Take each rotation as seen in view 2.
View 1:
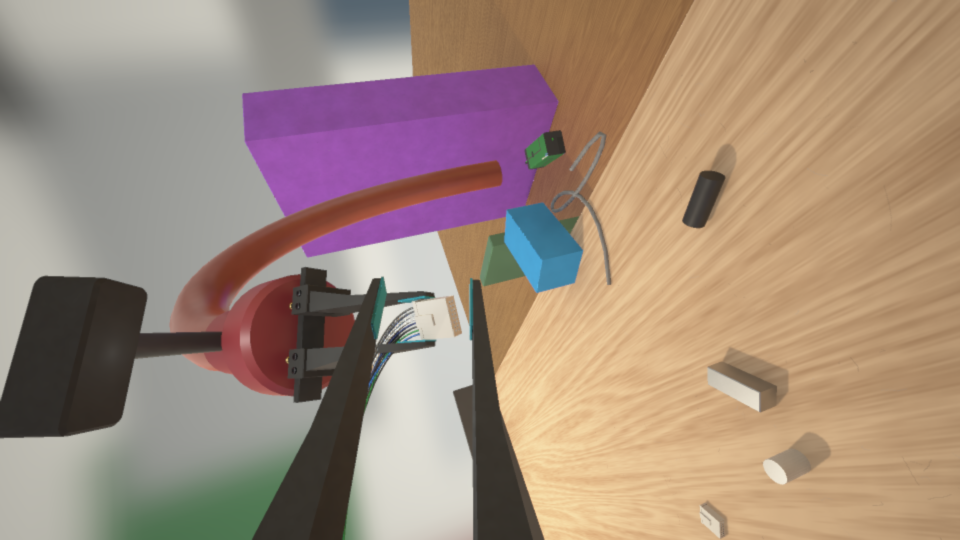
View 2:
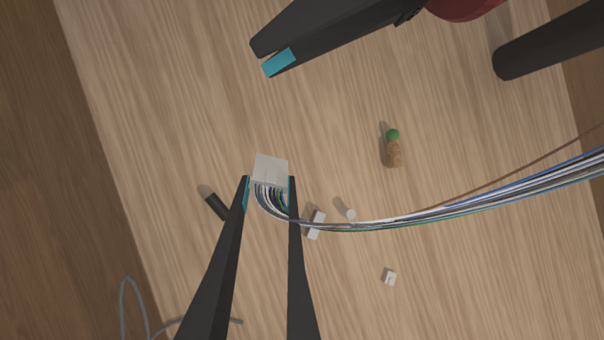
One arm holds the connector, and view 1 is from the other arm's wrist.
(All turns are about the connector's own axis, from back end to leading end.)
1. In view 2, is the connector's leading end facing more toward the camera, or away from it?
away

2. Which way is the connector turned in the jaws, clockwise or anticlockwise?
clockwise

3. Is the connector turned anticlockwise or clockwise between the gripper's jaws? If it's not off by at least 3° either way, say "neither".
clockwise
